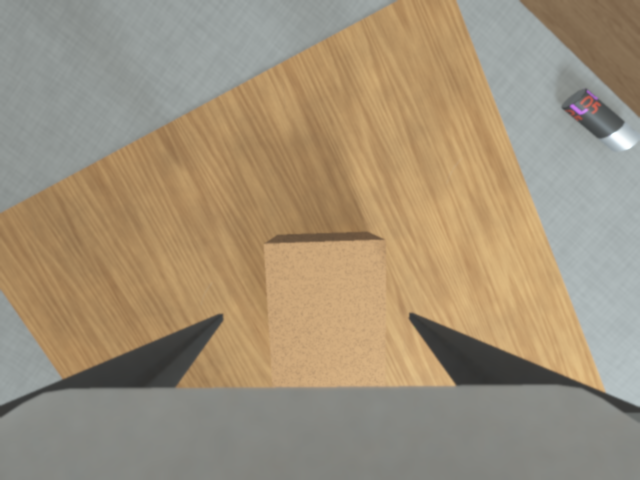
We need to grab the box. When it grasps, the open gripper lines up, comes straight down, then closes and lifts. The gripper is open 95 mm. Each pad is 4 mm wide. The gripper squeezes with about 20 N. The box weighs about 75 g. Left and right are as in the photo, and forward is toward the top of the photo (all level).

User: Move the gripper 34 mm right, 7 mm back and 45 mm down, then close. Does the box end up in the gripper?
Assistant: No.

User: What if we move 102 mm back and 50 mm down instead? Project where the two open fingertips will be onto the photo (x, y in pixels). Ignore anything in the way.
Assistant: (254, 415) and (378, 414)

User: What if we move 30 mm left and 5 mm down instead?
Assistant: (170, 312) and (348, 311)

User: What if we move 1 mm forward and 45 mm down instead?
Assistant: (247, 286) and (385, 286)

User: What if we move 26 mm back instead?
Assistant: (226, 364) and (406, 362)
